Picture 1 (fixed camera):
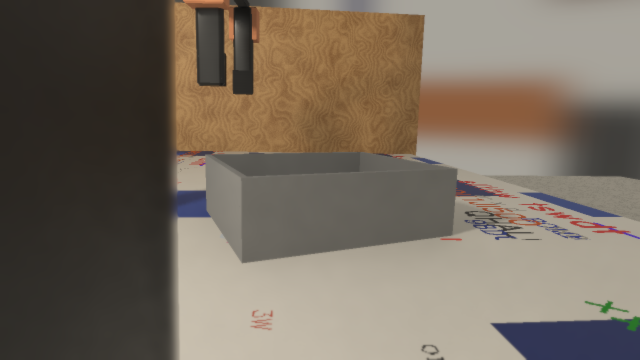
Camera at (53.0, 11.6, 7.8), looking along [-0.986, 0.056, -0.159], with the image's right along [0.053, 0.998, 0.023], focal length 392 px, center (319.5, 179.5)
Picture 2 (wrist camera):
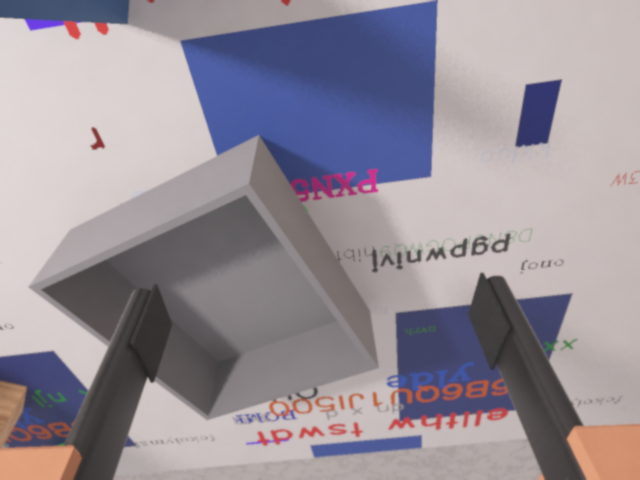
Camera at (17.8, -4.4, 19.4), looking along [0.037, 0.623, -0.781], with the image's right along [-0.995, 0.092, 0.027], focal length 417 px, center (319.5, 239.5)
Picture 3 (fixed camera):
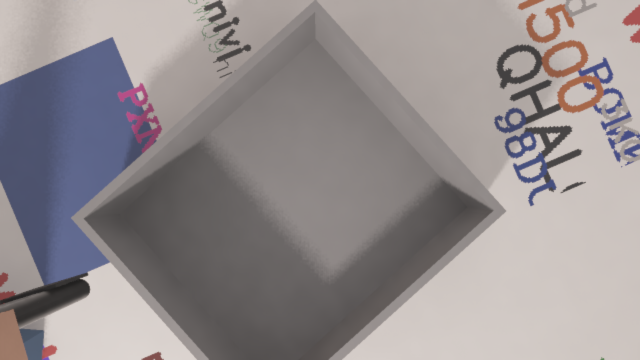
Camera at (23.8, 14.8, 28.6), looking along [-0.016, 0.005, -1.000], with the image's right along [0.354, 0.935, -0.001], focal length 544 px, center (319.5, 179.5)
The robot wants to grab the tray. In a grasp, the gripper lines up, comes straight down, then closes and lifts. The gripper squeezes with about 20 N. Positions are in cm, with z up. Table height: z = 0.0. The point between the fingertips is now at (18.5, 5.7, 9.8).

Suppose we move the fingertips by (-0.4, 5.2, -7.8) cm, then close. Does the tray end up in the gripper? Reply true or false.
true

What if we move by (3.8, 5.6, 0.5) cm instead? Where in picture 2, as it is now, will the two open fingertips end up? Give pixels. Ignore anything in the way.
(115, 414) and (364, 405)

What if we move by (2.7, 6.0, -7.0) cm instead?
(186, 288) and (370, 282)
